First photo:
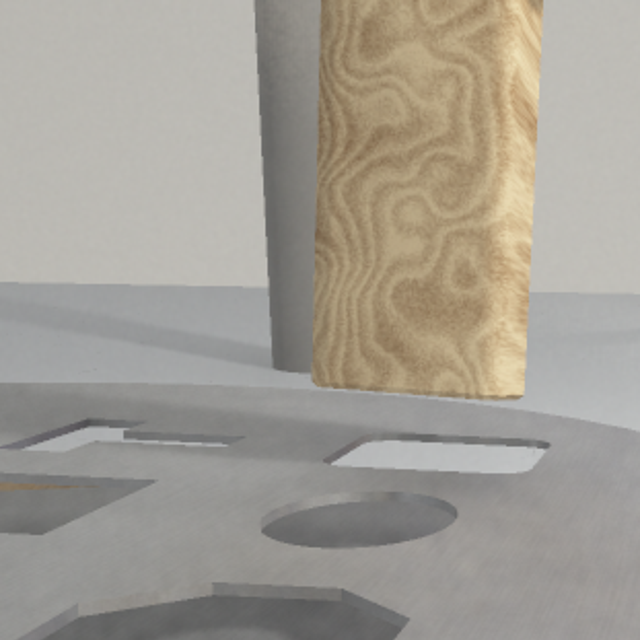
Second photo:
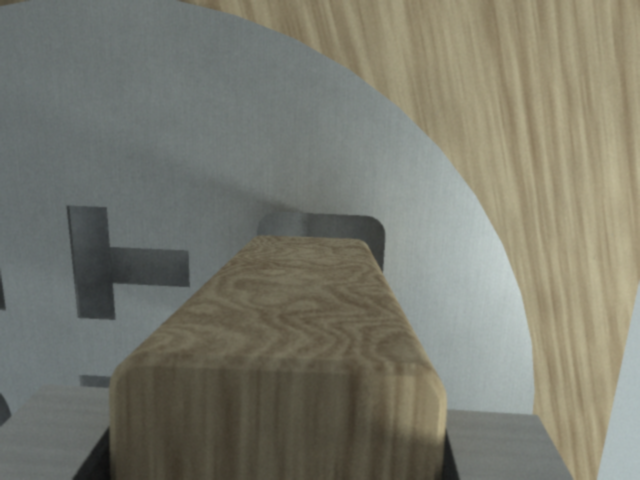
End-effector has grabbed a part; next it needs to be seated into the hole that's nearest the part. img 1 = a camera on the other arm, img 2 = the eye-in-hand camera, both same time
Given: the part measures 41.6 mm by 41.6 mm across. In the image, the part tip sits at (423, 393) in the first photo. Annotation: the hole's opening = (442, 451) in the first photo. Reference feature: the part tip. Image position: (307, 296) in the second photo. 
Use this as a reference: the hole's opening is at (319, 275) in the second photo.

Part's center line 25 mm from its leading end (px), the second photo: (303, 317)
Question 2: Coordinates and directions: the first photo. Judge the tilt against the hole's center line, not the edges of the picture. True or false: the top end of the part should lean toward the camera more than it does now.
True
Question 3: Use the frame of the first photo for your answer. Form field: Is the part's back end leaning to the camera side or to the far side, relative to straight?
The back end leans 7° to the far side.
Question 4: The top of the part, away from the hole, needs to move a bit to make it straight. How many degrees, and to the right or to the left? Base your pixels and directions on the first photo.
3° to the left
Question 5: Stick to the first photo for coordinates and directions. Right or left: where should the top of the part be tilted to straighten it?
left
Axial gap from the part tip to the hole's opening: 14 mm
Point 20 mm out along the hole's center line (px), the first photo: (441, 366)
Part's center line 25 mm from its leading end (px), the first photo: (427, 283)
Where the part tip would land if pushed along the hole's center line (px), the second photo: (309, 282)
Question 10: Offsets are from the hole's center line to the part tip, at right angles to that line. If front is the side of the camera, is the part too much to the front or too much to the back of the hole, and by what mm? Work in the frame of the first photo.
Too much to the front, 2 mm.
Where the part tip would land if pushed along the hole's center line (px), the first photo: (424, 453)
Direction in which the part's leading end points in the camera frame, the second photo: [0.01, -0.14, 0.99]
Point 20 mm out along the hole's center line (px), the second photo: (316, 294)
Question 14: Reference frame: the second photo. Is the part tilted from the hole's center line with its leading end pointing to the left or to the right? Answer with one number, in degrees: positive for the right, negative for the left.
-1
